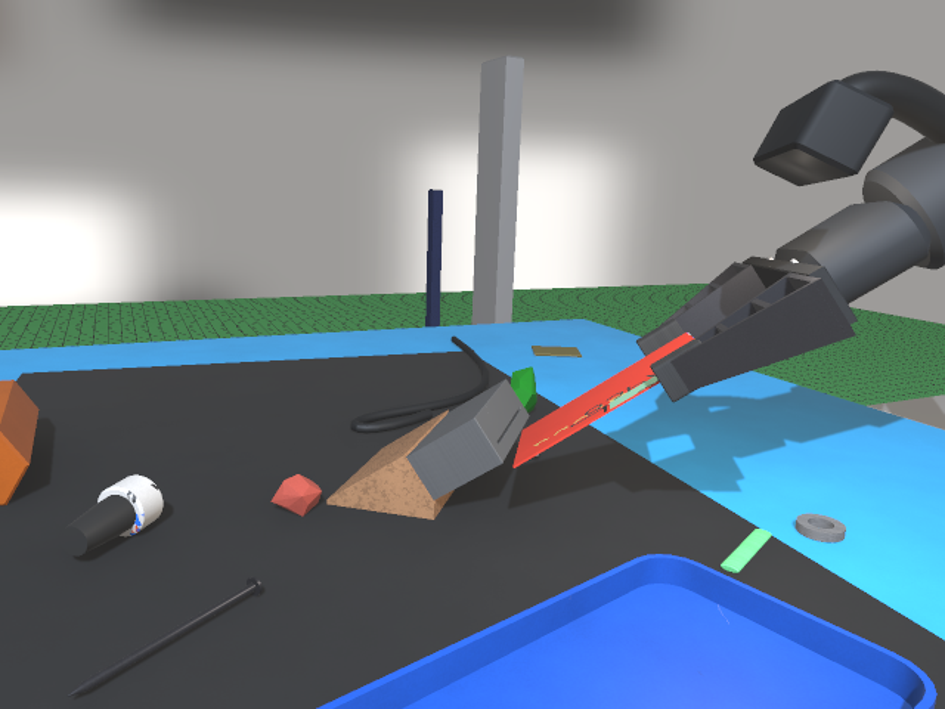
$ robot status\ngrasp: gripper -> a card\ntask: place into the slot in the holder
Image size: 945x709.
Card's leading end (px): [518, 447]
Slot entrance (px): [510, 424]
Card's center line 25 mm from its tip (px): [568, 418]
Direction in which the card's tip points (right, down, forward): [-0.83, 0.53, 0.21]
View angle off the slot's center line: 72°
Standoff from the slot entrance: 0.0057 m
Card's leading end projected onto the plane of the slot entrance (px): [507, 453]
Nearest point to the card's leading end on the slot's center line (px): [520, 418]
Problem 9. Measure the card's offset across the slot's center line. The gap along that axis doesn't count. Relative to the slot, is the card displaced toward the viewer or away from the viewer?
Toward the viewer
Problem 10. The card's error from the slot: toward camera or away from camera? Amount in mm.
Toward camera, 23.3 mm.
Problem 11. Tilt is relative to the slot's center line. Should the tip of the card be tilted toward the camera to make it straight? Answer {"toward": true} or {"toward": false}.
{"toward": false}
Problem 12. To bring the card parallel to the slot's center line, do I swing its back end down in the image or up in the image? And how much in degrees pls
2° down
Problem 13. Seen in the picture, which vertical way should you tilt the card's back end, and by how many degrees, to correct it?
Down, 2°
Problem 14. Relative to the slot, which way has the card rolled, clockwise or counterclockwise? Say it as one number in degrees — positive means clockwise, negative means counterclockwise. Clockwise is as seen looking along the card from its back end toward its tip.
-1
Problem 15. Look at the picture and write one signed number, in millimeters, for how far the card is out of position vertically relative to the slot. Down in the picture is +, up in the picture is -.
+10.9 mm
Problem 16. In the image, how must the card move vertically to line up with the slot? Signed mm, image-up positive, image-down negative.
+10.9 mm
